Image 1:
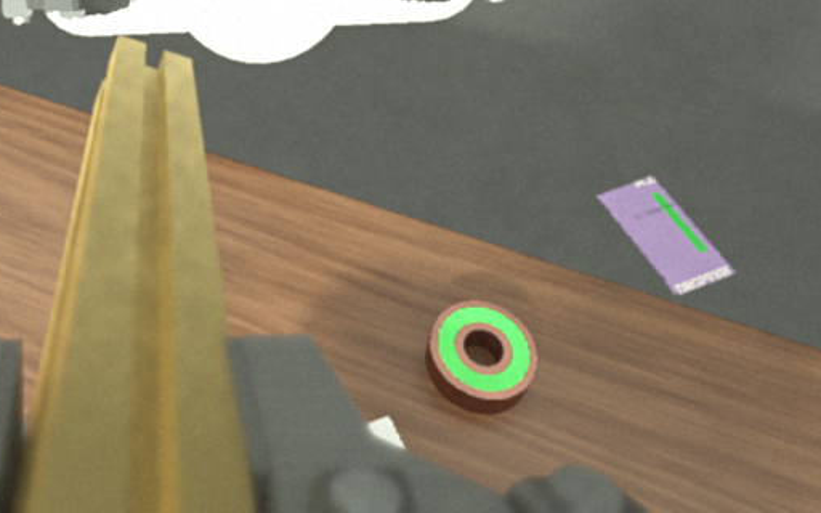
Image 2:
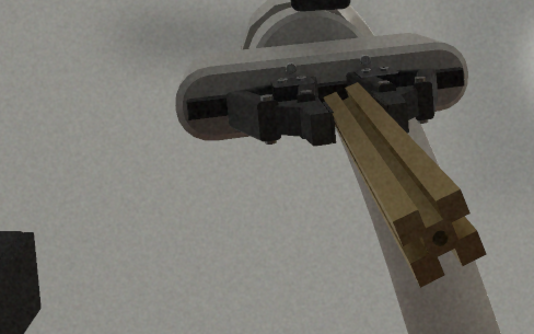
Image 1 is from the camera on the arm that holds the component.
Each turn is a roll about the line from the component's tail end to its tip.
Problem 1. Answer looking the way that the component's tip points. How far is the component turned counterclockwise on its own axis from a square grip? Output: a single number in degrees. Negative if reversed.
-18

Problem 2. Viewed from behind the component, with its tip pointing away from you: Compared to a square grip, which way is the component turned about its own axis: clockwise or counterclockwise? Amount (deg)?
18 deg clockwise

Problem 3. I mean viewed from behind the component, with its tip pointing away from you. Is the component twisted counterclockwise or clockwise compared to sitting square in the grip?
clockwise
